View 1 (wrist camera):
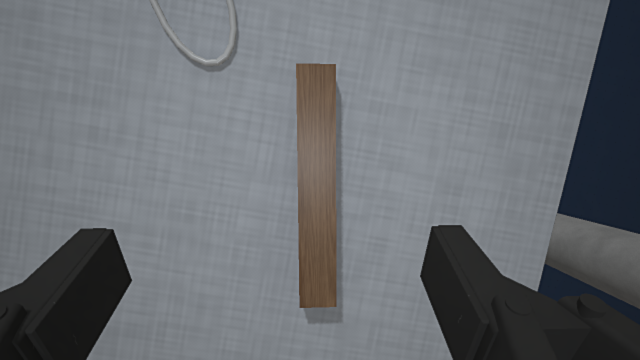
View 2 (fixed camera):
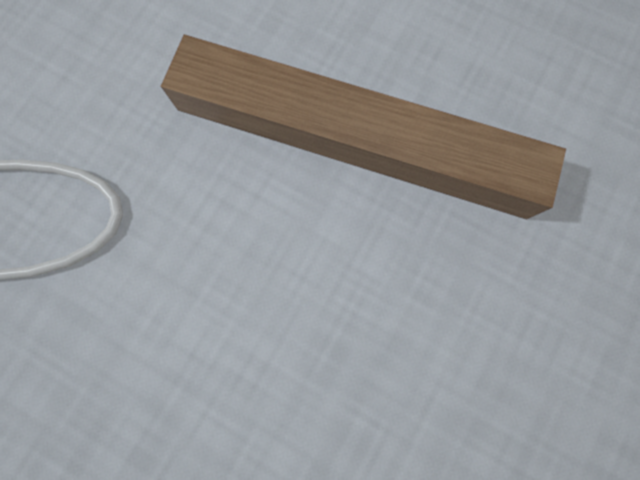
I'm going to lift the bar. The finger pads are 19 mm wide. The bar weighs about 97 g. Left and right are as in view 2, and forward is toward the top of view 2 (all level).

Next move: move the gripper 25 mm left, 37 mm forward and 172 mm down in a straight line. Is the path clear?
Yes.
